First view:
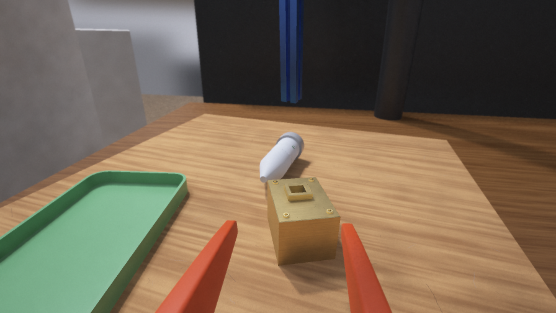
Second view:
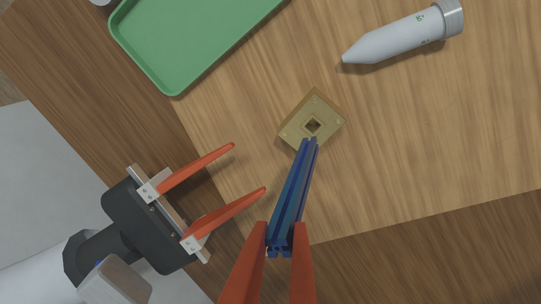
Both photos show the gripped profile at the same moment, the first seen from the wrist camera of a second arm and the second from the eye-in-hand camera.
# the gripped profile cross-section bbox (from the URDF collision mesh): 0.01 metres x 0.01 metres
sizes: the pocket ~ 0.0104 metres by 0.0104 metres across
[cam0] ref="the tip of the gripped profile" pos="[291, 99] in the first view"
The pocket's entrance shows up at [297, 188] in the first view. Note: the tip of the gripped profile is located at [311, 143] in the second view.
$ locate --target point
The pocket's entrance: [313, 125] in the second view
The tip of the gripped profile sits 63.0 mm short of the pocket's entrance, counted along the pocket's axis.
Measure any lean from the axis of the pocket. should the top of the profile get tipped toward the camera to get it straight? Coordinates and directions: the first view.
no
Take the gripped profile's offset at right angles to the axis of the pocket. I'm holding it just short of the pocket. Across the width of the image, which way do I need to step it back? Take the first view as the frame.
To the right.
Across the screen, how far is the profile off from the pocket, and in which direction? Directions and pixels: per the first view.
6.8 mm to the left
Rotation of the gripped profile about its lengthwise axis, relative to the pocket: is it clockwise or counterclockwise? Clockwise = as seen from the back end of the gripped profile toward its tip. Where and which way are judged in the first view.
Clockwise
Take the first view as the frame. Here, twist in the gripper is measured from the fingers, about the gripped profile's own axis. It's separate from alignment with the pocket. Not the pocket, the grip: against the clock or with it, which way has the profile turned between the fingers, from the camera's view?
against
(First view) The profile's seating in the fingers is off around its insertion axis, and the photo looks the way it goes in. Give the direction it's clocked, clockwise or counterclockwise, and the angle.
counterclockwise, 12°
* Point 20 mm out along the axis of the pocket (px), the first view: [299, 163]
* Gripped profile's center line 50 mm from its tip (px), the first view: [291, 11]
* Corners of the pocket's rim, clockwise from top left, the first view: [289, 185], [303, 184], [306, 191], [292, 192]
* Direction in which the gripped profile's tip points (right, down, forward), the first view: [0.03, 0.85, 0.52]
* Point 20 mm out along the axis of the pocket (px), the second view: [313, 133]
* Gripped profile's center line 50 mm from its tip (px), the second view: [299, 178]
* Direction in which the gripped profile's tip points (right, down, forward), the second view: [0.25, -0.43, 0.87]
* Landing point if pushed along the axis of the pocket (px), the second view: [311, 118]
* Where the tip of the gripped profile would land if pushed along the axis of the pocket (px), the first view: [288, 186]
